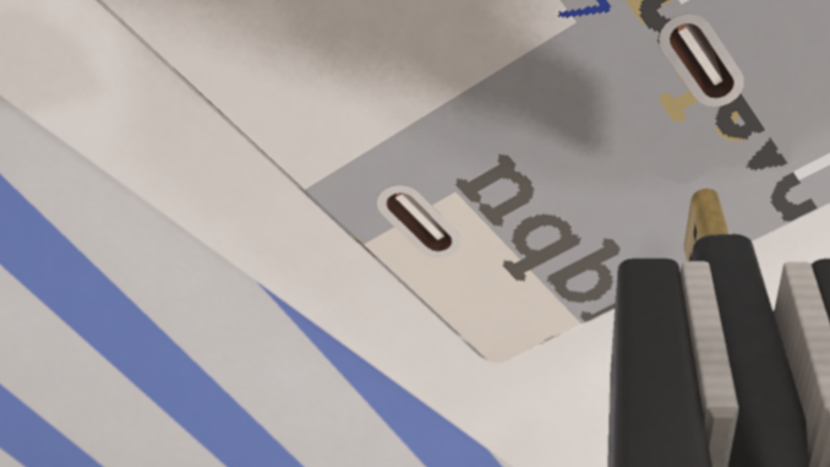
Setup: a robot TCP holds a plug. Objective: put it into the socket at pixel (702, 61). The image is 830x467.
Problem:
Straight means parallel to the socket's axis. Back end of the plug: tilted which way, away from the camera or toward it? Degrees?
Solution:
Away from the camera, 4°

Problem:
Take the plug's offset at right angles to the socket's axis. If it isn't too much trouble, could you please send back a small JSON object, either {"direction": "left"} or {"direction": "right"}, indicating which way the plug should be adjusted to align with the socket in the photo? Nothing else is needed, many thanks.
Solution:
{"direction": "right"}

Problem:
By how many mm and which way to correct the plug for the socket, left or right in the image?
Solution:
3.5 mm right

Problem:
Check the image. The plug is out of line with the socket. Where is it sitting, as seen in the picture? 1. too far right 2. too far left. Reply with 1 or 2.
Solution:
2

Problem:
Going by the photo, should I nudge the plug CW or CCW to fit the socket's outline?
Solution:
Nudge it 35° CCW.

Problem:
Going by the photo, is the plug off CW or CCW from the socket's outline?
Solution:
It's off 35° CW.

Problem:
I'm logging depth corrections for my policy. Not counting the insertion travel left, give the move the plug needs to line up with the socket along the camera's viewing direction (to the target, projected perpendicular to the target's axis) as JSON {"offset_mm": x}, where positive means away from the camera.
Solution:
{"offset_mm": -11.5}

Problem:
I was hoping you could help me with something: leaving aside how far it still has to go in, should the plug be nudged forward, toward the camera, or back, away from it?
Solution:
forward
